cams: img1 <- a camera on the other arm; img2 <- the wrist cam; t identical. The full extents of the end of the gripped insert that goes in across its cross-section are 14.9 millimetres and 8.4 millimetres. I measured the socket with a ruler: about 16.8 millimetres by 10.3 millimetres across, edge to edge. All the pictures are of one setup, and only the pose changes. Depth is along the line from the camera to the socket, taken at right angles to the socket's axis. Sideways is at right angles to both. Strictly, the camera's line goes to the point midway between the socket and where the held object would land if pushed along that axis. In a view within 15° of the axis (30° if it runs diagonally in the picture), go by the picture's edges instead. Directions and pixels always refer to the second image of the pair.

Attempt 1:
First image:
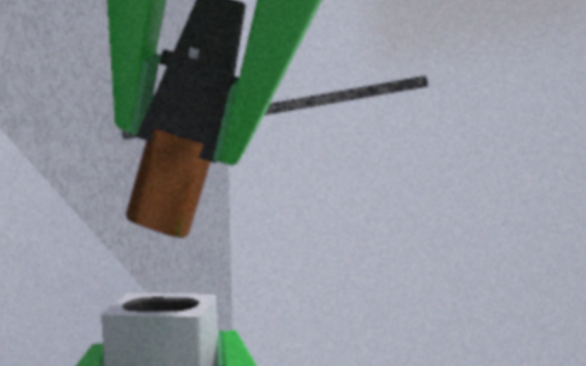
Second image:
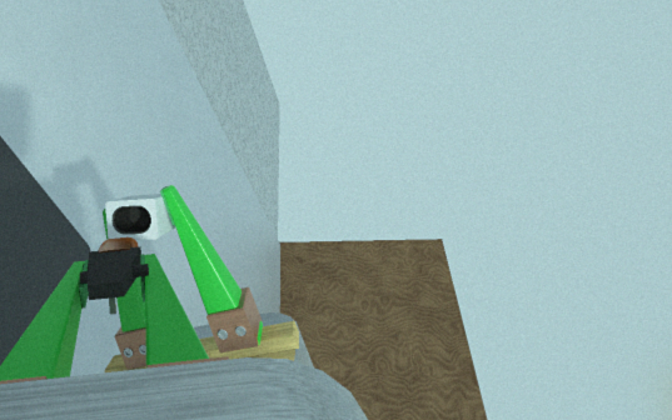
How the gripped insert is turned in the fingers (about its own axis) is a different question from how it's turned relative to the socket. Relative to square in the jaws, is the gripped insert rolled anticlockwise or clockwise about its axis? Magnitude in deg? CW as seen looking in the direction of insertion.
0°
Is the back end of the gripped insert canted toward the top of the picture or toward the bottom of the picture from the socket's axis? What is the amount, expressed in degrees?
8° down
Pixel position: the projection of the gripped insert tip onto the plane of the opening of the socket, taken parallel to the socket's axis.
(138, 238)

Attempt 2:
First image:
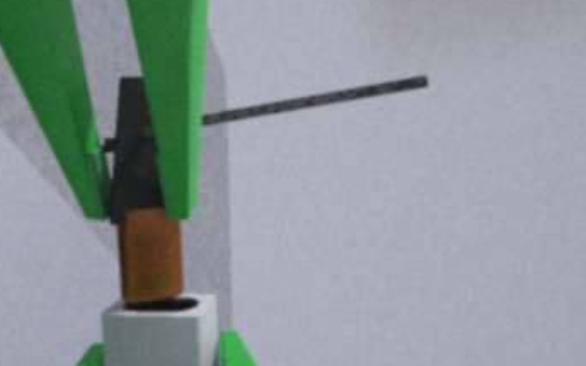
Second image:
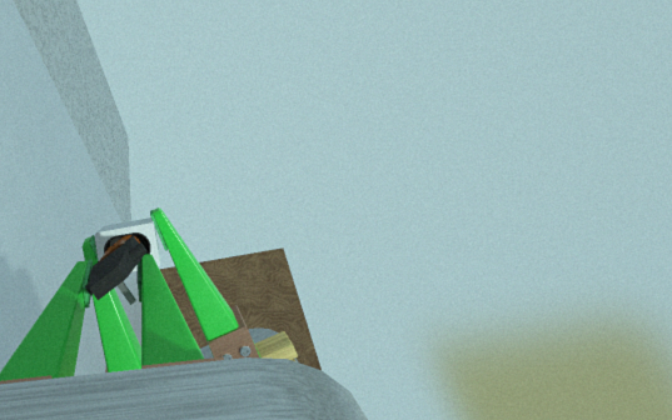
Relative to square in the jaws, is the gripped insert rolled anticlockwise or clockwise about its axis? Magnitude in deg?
31° anticlockwise
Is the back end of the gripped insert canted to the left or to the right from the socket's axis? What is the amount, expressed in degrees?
0°
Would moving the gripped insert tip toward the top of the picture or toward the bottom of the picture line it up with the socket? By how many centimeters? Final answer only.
0.03 cm up
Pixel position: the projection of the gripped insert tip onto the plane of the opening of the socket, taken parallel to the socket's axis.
(122, 250)

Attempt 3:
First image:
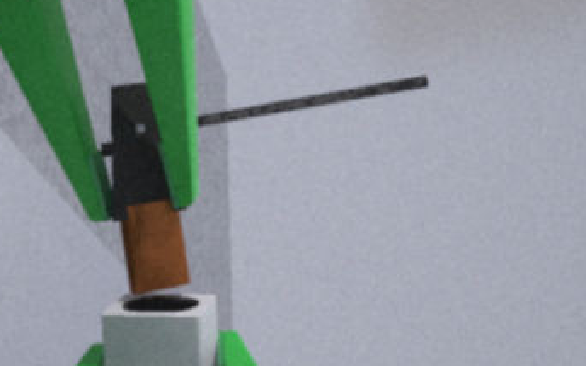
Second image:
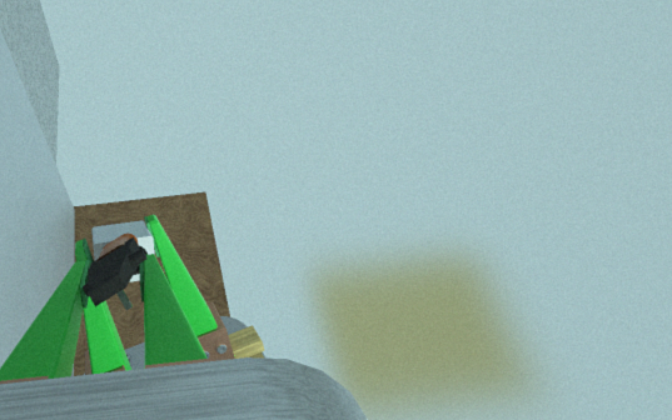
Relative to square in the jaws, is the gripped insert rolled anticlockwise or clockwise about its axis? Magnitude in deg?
26° anticlockwise
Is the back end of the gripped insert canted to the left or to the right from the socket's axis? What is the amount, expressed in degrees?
7° left
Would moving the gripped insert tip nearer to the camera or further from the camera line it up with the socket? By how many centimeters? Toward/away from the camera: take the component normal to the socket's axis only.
0.59 cm further
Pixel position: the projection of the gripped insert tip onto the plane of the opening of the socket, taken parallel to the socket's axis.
(119, 247)
